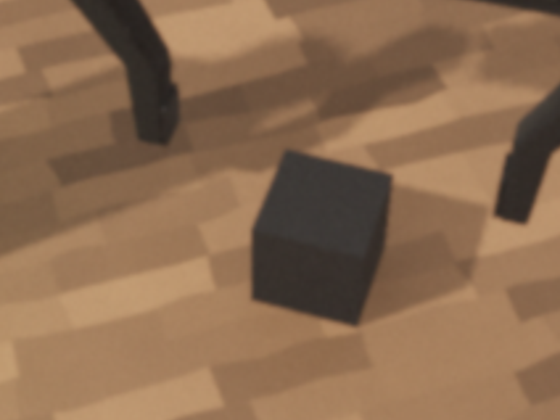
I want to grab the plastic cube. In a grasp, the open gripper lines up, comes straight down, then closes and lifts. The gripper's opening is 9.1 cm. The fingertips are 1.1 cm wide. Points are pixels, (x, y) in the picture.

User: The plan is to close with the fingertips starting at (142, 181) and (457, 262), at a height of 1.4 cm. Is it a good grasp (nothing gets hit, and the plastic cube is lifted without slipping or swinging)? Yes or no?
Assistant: Yes
